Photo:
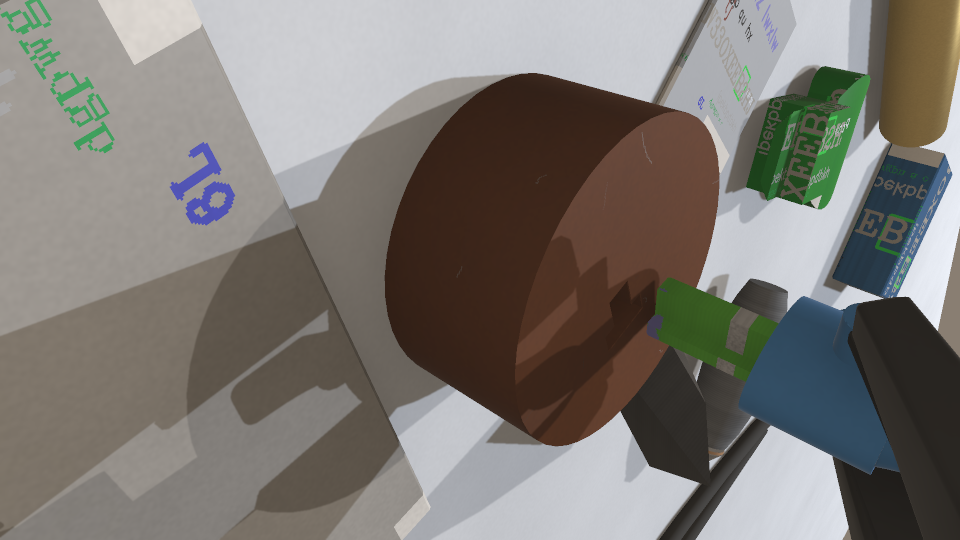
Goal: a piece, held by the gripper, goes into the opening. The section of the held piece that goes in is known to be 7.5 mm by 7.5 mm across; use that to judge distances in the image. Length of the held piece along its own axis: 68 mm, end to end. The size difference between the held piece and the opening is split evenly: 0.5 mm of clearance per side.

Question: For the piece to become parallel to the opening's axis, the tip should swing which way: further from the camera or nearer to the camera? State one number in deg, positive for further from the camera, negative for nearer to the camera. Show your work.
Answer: If it were straight, the piece would be seen about 68° from end-on
It's seen about 72° from end-on
Its tail end leans 72 - 68 = 4° further from the camera, so its tip points nearer to the camera
Answer: 4
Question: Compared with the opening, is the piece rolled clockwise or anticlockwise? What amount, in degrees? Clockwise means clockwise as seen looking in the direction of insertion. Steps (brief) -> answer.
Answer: Across its tip, its midline runs from (647, 316) to (673, 286)
Matched to the opening, that would run from (647, 319) to (673, 283)
So it's rolled about 12° clockwise
Answer: clockwise, 12 degrees
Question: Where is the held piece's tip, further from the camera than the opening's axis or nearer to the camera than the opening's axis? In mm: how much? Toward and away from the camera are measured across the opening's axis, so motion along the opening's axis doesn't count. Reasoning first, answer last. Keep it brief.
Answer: Tip at (660, 301), opening at (622, 311)
Gap along the axis ≈ 1.0 mm
Pushed straight in, it lands at (654, 298)
Its miss has a component of 24.1 px further from the camera
Scale that way ≈ 2.8 px/mm
Offset = 24.1 / 2.8 = 8.6 mm
Answer: further, 8.6 mm
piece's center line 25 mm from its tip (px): (833, 378)
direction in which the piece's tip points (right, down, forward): [-0.77, -0.38, 0.52]
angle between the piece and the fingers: 50 degrees
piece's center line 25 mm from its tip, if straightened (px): (831, 376)
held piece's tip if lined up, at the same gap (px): (628, 313)
